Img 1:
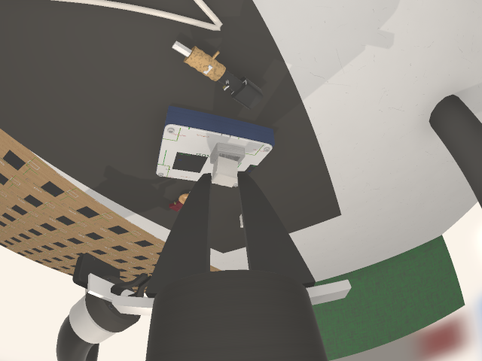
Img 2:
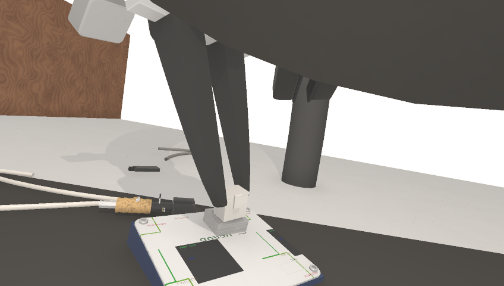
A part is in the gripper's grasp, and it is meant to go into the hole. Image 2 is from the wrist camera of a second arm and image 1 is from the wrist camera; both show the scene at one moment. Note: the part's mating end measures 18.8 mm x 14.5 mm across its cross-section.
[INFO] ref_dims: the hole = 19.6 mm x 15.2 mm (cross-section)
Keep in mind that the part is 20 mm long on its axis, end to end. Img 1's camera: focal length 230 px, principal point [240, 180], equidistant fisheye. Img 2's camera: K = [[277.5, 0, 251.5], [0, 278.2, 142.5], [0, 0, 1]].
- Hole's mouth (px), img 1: [227, 159]
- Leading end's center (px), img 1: [225, 163]
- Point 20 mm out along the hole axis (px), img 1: [228, 178]
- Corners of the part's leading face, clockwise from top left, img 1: [218, 155], [238, 161], [232, 170], [213, 164]
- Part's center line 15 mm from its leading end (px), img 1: [224, 176]
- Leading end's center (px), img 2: [229, 215]
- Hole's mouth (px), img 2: [227, 214]
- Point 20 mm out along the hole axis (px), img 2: [233, 190]
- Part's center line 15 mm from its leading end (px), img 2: [231, 196]
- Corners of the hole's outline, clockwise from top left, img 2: [211, 210], [232, 208], [243, 218], [221, 221]
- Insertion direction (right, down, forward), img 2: [-0.25, 0.94, 0.21]
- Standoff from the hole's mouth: 1.9 mm
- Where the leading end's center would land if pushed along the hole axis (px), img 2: [228, 217]
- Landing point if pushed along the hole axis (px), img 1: [225, 161]
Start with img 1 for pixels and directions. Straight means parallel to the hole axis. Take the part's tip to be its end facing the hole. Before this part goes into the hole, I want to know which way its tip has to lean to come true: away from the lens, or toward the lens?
Toward the lens
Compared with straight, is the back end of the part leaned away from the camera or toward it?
Toward the camera
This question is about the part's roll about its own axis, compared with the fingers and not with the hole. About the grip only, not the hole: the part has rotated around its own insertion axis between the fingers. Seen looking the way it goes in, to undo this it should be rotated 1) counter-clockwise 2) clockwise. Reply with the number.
1
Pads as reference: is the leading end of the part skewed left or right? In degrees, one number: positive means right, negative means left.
+6
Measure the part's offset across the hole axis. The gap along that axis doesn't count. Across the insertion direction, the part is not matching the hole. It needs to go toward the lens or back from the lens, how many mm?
Toward the lens, 3.0 mm.
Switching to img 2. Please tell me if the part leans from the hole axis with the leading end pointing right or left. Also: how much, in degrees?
Right, 9°
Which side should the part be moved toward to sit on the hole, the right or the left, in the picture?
left
